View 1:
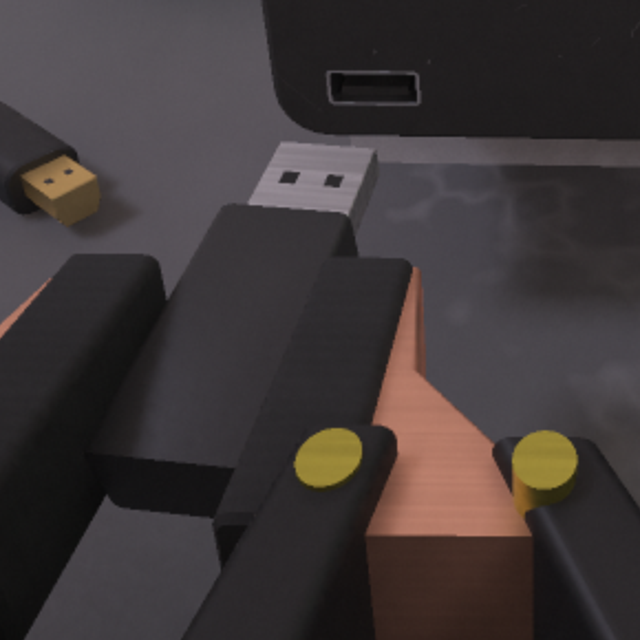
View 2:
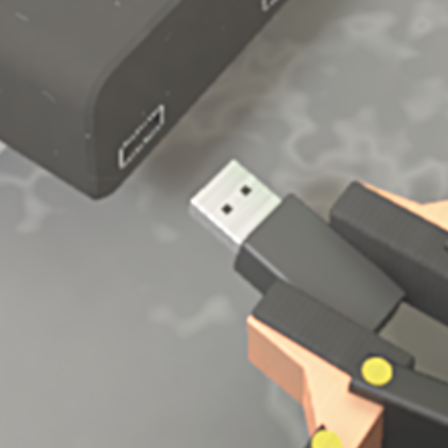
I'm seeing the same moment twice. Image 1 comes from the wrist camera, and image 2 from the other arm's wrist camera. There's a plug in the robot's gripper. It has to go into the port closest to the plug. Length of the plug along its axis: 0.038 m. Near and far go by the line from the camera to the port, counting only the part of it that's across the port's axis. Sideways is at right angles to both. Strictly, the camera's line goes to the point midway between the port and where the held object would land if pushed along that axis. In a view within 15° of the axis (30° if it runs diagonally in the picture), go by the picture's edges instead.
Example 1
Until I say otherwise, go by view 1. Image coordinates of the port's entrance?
(373, 88)
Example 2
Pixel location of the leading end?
(331, 156)
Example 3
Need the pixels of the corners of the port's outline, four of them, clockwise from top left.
(329, 72), (415, 74), (417, 103), (332, 101)
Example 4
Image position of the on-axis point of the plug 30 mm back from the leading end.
(221, 394)
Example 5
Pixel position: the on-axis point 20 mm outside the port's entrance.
(335, 174)
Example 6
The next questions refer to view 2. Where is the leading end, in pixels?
(210, 185)
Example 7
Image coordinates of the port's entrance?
(141, 136)
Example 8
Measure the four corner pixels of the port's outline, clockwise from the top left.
(161, 107), (161, 123), (122, 166), (121, 150)
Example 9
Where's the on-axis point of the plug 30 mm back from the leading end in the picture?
(340, 298)
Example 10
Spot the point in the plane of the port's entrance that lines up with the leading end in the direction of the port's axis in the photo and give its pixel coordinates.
(137, 141)
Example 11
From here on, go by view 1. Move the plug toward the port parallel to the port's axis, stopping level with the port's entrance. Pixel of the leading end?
(363, 87)
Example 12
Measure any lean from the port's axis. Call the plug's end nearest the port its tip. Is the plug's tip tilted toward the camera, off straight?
Yes.
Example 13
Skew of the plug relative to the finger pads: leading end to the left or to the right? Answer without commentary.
Right
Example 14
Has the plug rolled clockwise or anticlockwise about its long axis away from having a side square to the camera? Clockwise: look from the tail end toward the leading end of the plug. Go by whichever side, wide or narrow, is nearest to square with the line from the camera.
Anticlockwise
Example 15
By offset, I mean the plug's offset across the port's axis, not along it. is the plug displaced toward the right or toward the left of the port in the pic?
toward the left
